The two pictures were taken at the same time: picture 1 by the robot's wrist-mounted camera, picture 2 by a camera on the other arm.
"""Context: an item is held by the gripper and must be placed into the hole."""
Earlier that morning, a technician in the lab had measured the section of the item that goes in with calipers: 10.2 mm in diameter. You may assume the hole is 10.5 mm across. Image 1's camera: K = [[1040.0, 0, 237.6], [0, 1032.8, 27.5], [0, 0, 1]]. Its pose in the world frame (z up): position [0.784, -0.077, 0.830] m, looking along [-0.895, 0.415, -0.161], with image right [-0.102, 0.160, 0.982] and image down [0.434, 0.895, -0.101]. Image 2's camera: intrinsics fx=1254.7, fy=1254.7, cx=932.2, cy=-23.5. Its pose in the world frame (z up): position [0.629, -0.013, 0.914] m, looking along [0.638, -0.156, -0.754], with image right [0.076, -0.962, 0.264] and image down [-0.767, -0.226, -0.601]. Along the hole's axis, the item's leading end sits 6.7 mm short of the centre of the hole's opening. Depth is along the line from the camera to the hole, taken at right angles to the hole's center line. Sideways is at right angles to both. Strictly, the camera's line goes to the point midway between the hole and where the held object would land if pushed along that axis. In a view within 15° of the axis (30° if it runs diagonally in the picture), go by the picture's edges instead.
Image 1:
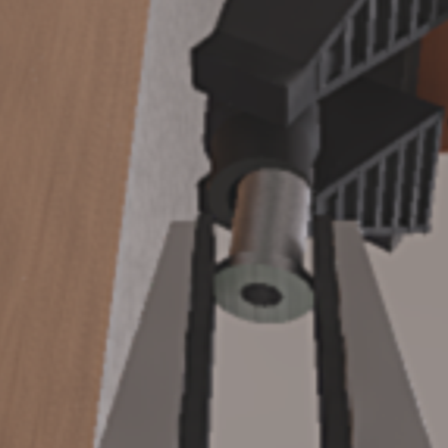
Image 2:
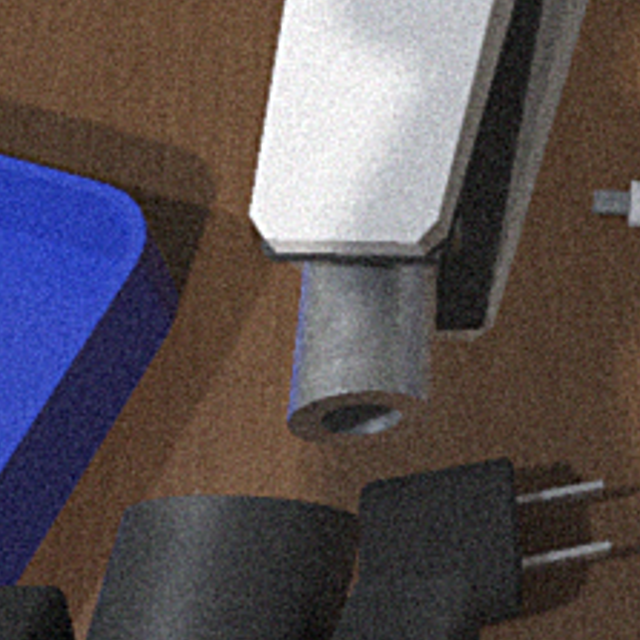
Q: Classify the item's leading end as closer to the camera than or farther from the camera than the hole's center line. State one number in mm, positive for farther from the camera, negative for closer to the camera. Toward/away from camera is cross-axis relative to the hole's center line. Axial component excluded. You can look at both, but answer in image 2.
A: -4.1

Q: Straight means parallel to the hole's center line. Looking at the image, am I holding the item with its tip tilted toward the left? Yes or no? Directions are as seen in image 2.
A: No

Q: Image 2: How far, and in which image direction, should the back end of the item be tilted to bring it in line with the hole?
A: 7° to the right

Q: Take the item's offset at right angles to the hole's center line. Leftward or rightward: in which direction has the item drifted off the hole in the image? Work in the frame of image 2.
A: Rightward

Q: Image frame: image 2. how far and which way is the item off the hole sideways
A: 6.2 mm right

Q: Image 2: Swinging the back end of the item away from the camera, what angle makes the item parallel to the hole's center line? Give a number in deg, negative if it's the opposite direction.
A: -9
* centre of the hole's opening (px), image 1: (261, 198)
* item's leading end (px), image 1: (274, 192)
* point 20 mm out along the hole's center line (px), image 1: (261, 298)
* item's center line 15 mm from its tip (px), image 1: (263, 281)
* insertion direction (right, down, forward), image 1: [0.02, -0.55, 0.84]
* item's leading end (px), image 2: (360, 419)
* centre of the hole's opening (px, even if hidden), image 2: (247, 518)
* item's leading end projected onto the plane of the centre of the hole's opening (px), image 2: (341, 511)
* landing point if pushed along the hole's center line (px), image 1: (273, 162)

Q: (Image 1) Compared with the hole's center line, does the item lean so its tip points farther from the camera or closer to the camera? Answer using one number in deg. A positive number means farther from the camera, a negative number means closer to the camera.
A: -9
